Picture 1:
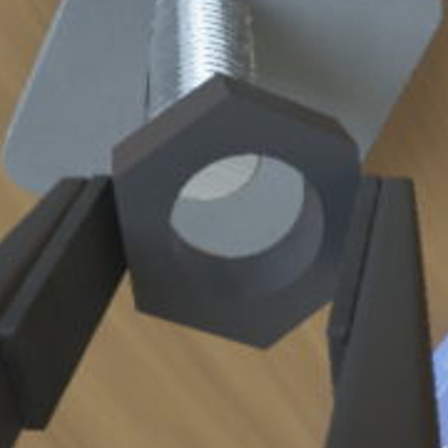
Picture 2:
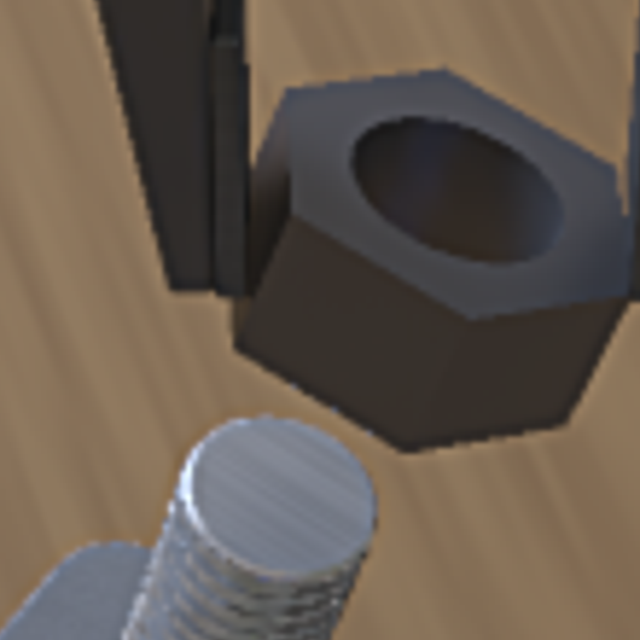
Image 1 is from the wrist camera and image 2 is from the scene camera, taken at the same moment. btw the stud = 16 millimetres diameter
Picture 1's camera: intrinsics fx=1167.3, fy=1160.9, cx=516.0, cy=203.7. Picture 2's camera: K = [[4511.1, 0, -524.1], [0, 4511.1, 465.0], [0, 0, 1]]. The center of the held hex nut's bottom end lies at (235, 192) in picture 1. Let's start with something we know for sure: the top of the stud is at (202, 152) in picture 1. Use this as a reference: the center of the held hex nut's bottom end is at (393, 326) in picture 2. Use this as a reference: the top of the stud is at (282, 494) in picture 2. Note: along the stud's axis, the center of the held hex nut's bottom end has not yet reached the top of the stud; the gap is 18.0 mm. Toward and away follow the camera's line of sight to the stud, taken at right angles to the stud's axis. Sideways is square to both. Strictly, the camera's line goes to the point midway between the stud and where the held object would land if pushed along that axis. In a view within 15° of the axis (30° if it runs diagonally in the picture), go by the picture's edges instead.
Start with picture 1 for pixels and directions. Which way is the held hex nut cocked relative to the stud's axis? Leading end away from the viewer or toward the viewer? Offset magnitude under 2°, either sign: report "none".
away

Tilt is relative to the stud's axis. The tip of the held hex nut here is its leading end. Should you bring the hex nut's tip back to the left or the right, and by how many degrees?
The right, 4.8°

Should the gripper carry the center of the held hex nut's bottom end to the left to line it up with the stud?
yes

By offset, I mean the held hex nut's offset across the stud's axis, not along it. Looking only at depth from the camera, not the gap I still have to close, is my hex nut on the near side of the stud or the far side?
It's on the near side.

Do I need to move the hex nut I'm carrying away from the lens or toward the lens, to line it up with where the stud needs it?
I need to move it away from the lens.
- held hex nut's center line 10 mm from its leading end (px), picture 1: (244, 217)
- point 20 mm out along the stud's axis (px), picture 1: (202, 232)
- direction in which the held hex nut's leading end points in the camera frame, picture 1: [-0.32, -0.29, 0.90]
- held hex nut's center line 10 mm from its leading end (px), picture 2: (440, 226)
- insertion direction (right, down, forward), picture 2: [-0.08, 0.57, 0.82]
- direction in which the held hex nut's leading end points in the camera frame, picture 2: [-0.21, 0.71, 0.67]
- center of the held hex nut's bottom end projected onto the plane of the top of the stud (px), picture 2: (336, 464)
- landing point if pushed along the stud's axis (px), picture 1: (231, 124)
